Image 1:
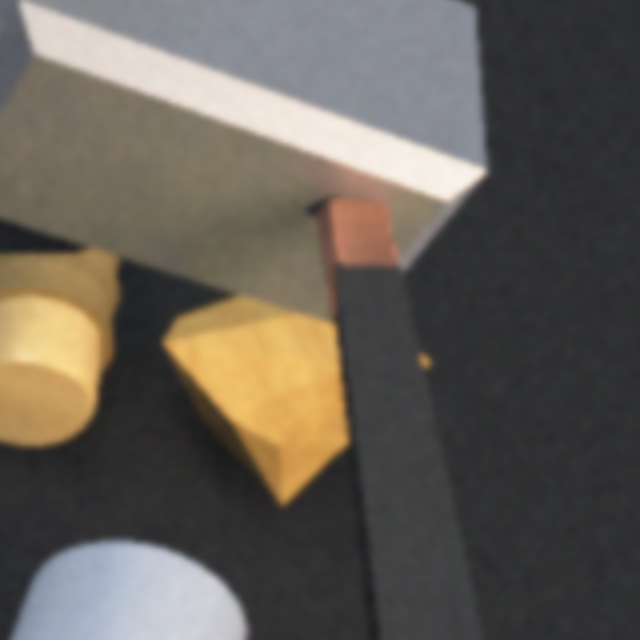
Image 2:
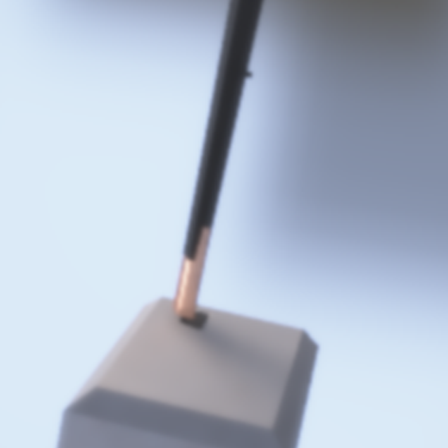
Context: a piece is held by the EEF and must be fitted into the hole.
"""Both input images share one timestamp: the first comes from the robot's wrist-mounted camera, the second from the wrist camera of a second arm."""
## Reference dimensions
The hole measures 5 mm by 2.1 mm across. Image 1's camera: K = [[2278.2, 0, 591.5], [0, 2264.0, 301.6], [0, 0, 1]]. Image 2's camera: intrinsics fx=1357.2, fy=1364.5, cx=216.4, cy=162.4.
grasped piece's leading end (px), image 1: (354, 208)
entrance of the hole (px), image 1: (350, 215)
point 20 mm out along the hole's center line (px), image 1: (354, 492)
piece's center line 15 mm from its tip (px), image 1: (389, 418)
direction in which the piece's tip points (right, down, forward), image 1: [-0.19, -0.79, 0.59]
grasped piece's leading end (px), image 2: (182, 312)
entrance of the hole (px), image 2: (194, 318)
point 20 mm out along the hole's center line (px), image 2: (238, 93)
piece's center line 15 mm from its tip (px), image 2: (217, 142)
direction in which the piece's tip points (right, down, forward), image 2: [-0.20, 0.98, 0.07]
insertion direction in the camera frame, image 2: [-0.19, 0.96, 0.19]
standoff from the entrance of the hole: 0.04 cm
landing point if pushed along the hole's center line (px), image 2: (181, 316)
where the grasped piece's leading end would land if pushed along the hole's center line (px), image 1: (354, 203)
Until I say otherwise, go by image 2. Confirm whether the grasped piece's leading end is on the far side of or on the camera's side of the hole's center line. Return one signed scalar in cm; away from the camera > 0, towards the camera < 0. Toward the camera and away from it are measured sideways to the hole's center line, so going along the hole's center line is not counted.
-0.01
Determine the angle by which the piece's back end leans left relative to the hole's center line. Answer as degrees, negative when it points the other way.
-0.6
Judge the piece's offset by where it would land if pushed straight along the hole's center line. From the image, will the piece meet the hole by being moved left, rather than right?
No
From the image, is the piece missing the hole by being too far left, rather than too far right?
Yes
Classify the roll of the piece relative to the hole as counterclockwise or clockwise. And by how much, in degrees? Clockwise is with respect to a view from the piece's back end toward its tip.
15.3 degrees counterclockwise
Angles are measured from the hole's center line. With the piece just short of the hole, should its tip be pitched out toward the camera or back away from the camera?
Back away from the camera
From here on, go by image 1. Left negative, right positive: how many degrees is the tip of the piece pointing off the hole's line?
-6.3°
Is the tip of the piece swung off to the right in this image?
No.
